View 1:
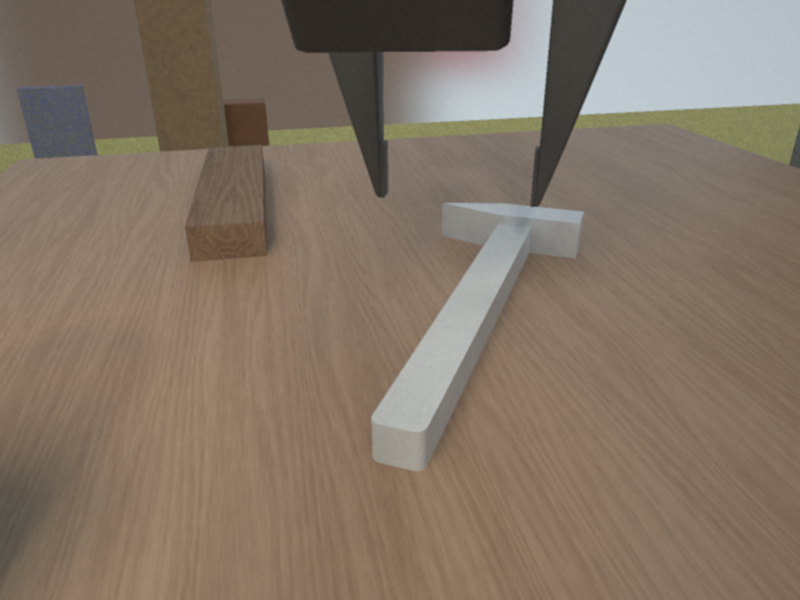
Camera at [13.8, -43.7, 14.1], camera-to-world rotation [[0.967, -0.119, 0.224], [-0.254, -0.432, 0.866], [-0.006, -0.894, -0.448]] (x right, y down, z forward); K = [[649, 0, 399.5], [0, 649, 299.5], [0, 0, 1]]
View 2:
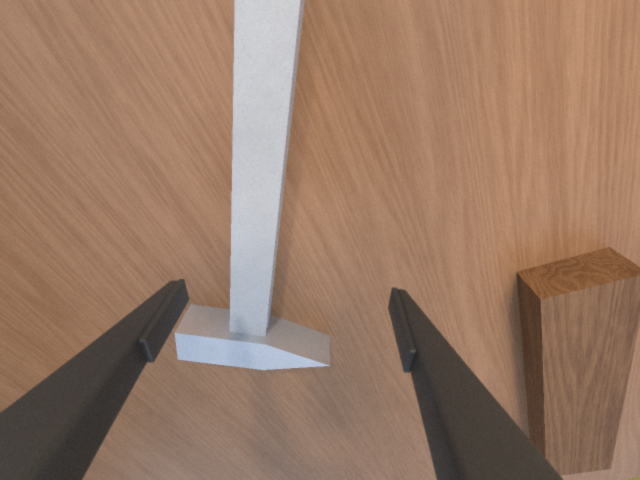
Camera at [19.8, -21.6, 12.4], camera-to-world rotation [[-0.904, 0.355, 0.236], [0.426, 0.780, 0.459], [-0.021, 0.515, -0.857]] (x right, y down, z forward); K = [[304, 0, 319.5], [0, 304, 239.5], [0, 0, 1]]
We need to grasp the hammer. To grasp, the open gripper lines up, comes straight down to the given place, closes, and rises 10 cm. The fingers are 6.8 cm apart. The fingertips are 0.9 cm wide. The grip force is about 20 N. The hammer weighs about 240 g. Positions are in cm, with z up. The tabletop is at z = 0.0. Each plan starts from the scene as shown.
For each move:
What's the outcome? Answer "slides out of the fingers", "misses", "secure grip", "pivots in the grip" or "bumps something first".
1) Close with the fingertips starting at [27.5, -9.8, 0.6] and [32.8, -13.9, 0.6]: bumps something first
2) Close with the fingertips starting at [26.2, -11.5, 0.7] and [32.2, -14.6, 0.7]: secure grip
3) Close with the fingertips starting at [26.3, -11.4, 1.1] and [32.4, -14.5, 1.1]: secure grip
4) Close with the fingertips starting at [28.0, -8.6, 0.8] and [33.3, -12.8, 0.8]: slides out of the fingers
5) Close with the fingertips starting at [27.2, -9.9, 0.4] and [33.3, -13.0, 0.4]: bumps something first
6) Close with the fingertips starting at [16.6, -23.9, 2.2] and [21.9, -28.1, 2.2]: misses
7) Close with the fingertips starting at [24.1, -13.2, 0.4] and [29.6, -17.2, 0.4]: secure grip
